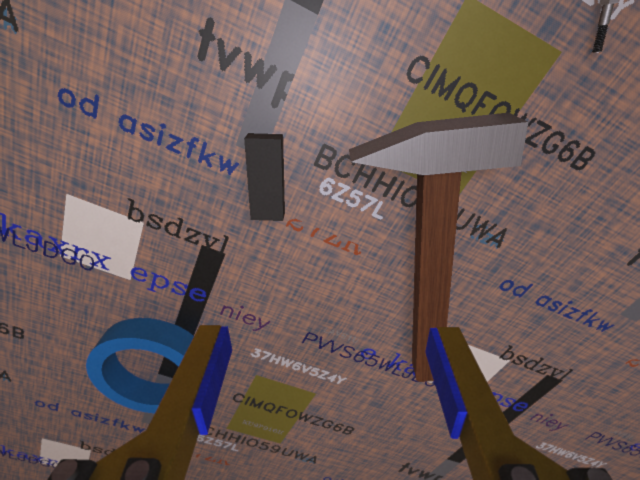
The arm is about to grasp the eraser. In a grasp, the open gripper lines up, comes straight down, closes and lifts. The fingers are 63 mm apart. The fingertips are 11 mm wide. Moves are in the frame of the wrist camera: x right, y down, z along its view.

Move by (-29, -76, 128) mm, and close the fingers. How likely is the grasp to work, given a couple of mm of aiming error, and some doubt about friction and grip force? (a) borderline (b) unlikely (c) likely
c

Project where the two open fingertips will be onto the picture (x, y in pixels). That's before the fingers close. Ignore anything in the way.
(234, 173) and (327, 173)

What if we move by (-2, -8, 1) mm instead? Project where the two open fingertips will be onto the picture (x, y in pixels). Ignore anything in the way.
(225, 311) and (420, 312)

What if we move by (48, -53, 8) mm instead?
(376, 176) and (561, 176)
